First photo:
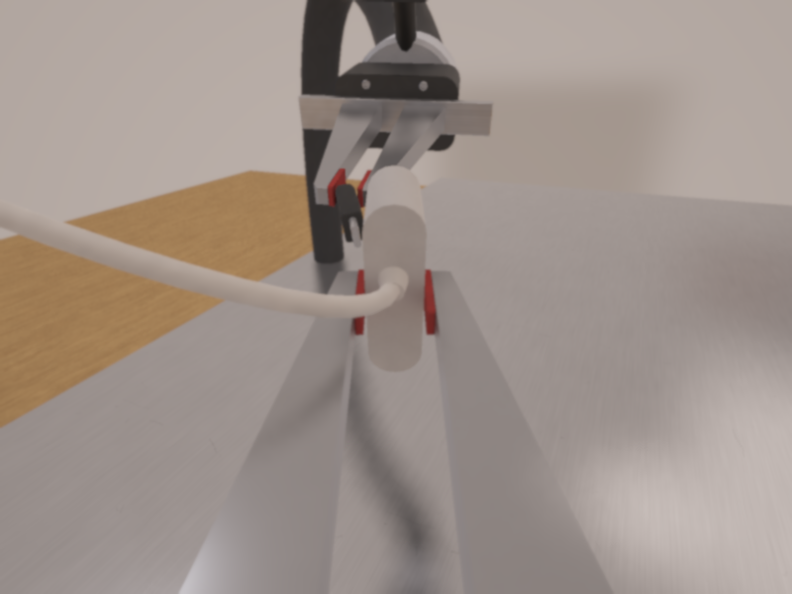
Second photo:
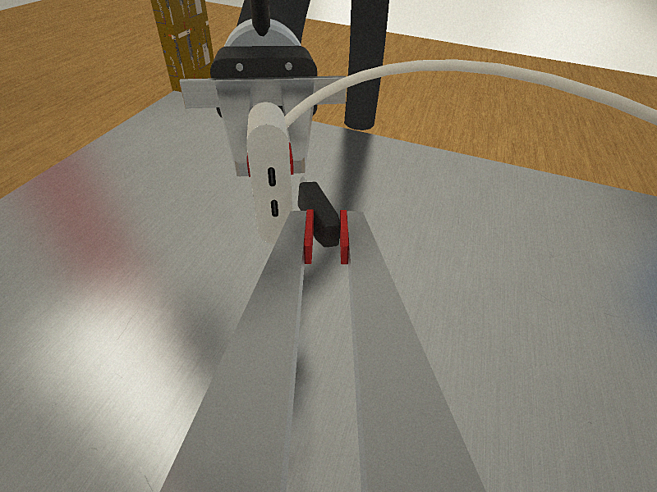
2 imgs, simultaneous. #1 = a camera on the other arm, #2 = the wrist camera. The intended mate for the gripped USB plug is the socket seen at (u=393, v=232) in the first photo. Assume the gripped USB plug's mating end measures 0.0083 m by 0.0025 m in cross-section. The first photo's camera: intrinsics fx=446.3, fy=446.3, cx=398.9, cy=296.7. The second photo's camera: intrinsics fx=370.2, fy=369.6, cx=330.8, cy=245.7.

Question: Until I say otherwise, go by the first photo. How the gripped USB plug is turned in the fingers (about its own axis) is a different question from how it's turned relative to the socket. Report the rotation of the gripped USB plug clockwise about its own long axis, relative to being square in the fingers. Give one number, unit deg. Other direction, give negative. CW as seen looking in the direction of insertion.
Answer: +7
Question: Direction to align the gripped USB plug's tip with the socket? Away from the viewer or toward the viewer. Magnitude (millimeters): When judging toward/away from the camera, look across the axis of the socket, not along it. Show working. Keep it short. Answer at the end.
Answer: The first photo: tip at x=356, y=237, socket at x=393, y=232
The second photo: tip at x=302, y=185, socket at x=271, y=177
Let g be the gap along the axis, d the offset away from the first photo's camera, and s the offset to the right in the first photo
s ≈ -11.7 mm
In the first photo it looks -1.7 mm out along the axis: 0.45 g - 0.89 d - 0.08 s = -1.7
In the second photo it looks 3.9 mm out along the axis: 0.45 g + 0.89 d + 0.11 s = 3.9
Solving: g = 2.8 mm, d = 4.4 mm
Final answer: 4.4 mm toward
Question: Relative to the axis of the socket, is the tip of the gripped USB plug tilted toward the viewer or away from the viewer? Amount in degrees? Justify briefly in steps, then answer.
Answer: Tip at x=356, y=237
30 mm back along its center line: x=347, y=201
If it were straight, that would be at x=361, y=200
The difference has a component of 1.7 px away from the viewer
At about 2.45 px/mm, that's 1.7 / 2.45 = 0.7 mm
Its back end leans asin(0.7 / 30) = 1° that way, so its tip points toward the viewer
Final answer: 1° toward
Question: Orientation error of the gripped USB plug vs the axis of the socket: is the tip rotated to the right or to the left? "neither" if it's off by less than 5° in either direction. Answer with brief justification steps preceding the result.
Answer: Tip at x=356, y=237
30 mm back along its center line: x=347, y=201
If it were straight, that would be at x=361, y=200
The difference has a component of 14.2 px to the left
At about 2.62 px/mm, that's 14.2 / 2.62 = 5.4 mm
Its back end leans asin(5.4 / 30) = 10° that way, so its tip points to the right
Final answer: Right
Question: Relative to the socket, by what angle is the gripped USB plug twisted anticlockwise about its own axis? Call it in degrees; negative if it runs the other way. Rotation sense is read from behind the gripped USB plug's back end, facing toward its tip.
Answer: -7
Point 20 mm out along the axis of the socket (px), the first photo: x=393, y=206
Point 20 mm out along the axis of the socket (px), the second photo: x=273, y=202
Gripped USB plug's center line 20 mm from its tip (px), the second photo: x=316, y=210
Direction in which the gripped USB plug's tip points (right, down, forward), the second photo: [-0.33, -0.59, 0.74]
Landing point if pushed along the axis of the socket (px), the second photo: x=301, y=182
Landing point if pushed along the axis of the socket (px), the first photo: x=355, y=241
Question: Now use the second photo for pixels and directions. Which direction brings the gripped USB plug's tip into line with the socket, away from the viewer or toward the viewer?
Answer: Toward
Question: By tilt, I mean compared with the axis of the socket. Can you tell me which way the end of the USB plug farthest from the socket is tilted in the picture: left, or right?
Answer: Right
